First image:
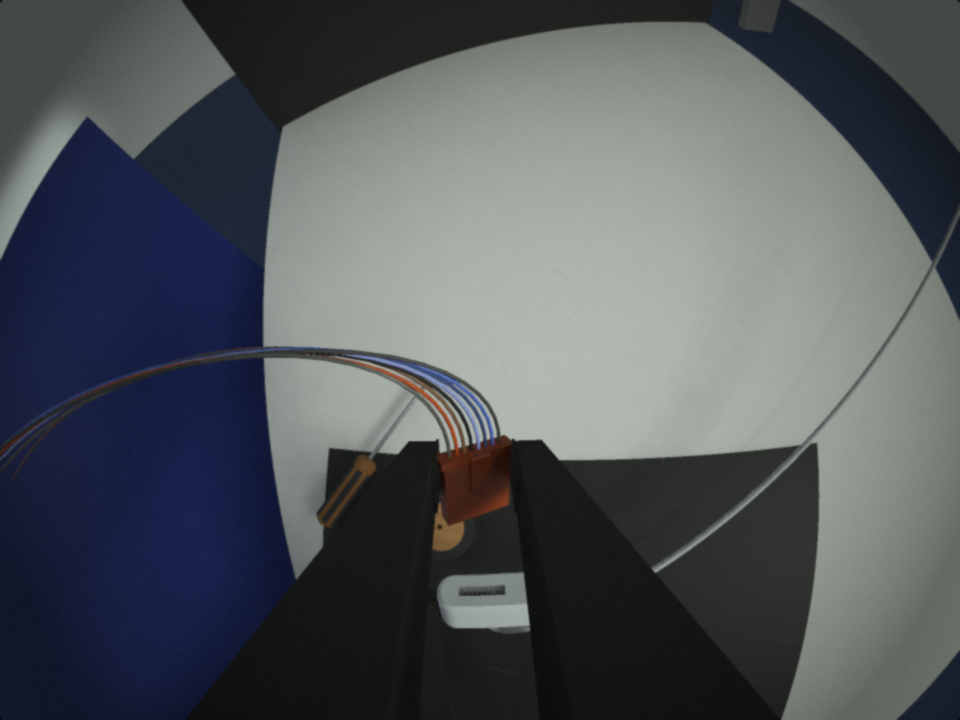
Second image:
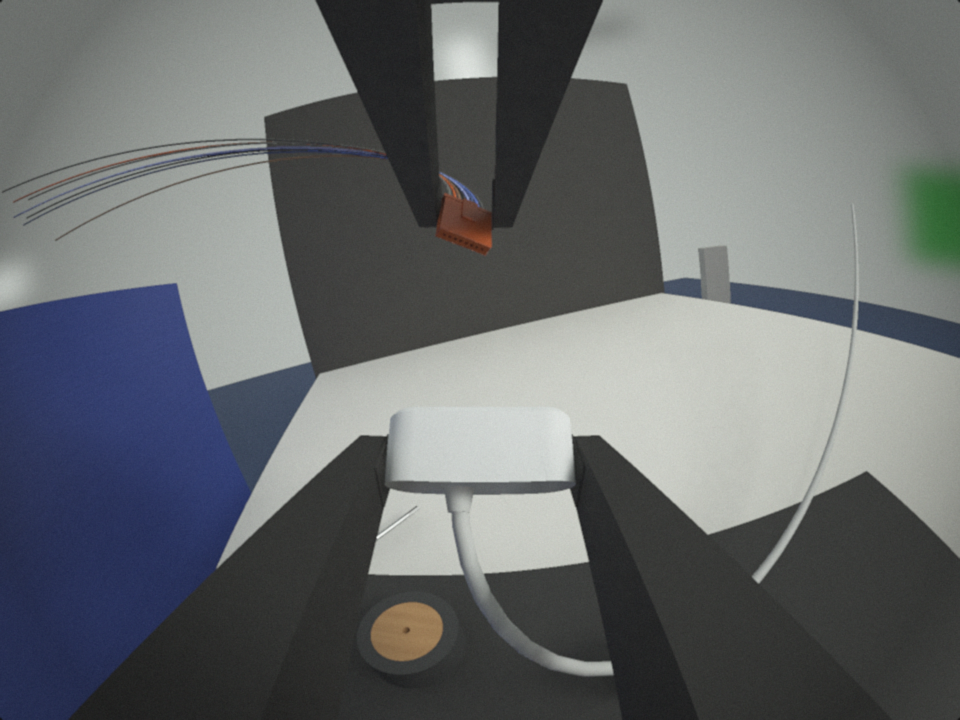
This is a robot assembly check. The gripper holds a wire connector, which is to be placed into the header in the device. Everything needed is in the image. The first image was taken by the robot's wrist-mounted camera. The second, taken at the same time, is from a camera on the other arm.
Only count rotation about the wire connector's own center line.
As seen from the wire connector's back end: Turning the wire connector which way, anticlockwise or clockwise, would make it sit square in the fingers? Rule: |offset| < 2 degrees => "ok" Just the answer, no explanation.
clockwise
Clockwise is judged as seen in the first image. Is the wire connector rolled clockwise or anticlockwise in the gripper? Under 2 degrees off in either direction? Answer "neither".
anticlockwise
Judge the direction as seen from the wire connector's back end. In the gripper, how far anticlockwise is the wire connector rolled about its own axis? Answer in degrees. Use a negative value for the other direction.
26.5
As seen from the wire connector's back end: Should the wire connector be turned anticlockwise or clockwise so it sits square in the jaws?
clockwise
